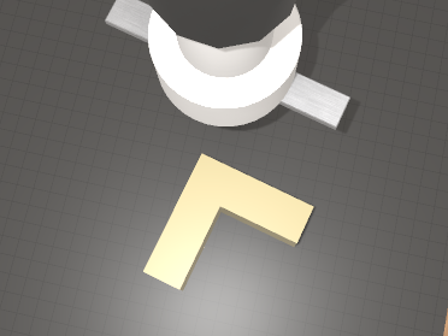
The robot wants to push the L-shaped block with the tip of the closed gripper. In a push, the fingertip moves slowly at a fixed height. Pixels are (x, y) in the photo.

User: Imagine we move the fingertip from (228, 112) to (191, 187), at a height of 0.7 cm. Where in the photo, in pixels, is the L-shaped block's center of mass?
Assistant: (221, 217)

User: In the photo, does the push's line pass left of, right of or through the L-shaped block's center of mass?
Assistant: Left of it

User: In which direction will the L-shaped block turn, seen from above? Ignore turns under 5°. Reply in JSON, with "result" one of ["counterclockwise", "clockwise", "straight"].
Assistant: {"result": "counterclockwise"}
